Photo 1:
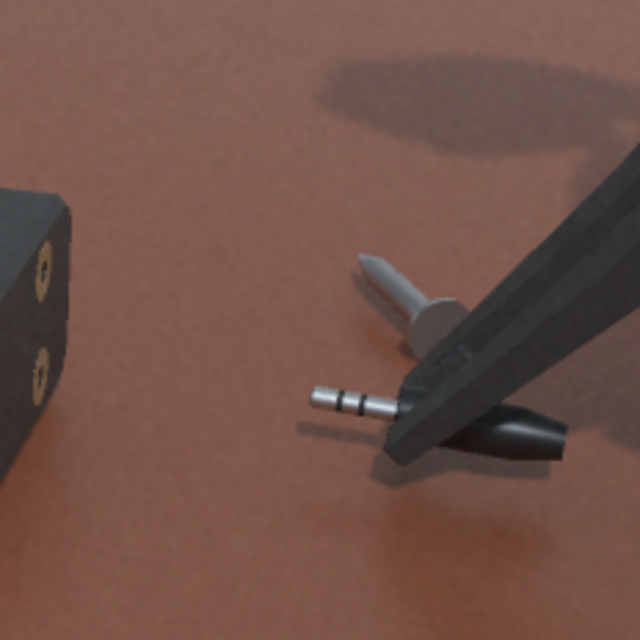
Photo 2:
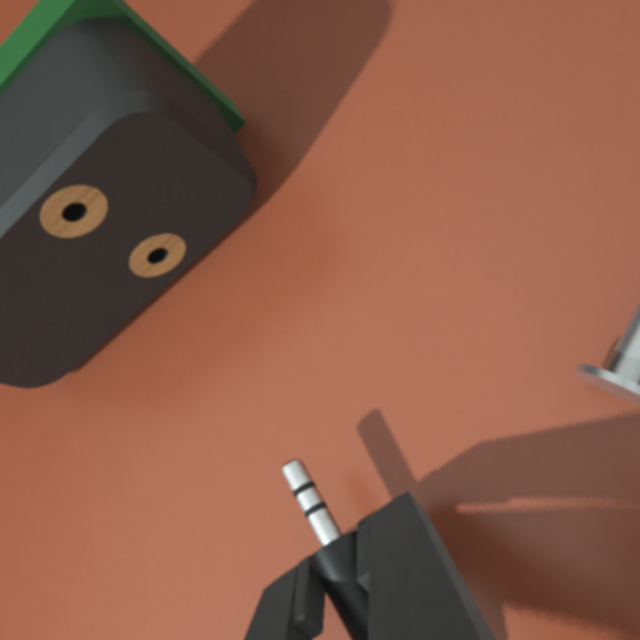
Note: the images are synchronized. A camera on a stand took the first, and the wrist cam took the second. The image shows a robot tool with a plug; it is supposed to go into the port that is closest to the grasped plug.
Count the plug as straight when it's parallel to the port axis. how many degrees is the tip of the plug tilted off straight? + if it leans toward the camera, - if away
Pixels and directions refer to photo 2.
+2.6°
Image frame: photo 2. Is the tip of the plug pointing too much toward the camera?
Yes
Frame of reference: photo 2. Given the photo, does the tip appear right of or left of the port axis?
Right
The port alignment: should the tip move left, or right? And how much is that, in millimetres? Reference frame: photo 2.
Left, 2.7 mm
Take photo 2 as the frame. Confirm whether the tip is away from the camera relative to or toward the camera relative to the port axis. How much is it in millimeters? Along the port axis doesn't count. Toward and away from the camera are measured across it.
Toward, 2.5 mm
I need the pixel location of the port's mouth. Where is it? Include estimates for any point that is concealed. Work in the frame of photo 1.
[40, 376]
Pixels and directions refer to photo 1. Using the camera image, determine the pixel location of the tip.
[310, 396]
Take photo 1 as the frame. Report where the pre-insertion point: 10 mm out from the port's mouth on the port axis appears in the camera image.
[100, 384]
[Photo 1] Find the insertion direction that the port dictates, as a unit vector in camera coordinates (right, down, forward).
[-0.95, -0.12, 0.28]
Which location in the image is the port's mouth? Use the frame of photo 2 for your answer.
[157, 255]
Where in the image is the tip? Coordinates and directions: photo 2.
[290, 463]
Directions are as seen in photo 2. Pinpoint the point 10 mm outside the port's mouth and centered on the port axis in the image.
[183, 303]
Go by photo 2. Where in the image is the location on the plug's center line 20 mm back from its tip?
[355, 582]
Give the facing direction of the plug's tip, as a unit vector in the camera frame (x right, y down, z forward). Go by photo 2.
[-0.48, -0.85, 0.21]
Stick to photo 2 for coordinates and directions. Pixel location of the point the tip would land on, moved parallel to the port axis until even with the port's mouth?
[167, 239]
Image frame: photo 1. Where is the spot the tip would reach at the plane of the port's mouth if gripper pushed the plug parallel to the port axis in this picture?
[45, 360]
